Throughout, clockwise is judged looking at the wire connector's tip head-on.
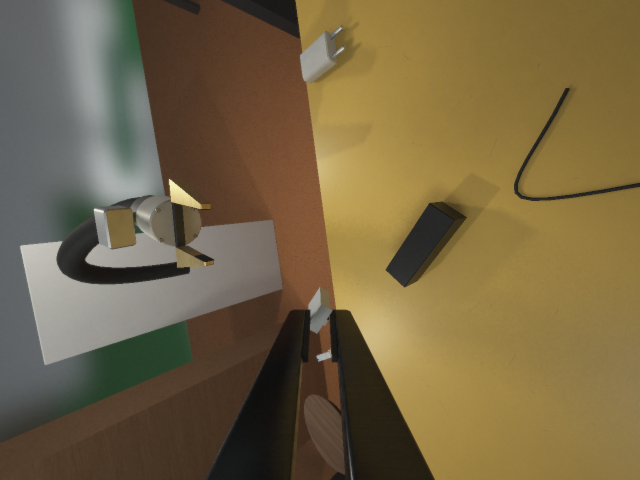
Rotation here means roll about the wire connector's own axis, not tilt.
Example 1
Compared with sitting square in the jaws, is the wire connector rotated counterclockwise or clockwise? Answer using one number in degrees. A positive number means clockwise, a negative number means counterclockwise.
-31
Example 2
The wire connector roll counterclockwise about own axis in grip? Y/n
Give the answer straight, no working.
Yes
